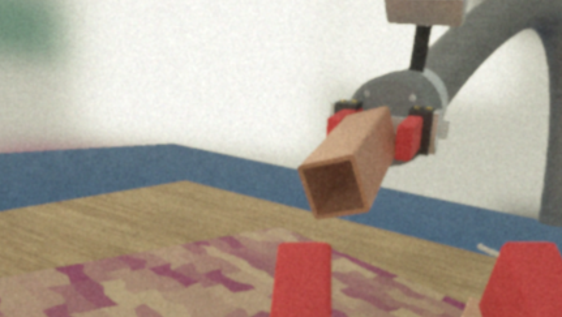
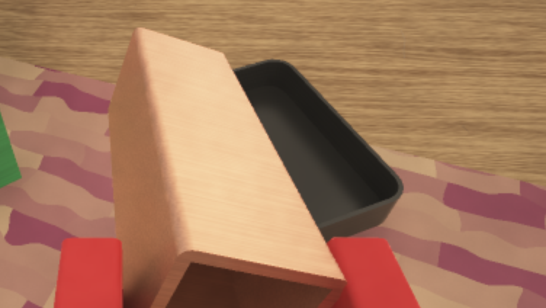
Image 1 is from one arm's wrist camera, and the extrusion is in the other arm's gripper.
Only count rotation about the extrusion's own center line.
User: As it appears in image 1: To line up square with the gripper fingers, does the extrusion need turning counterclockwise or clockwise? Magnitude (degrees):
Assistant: 18.2° clockwise
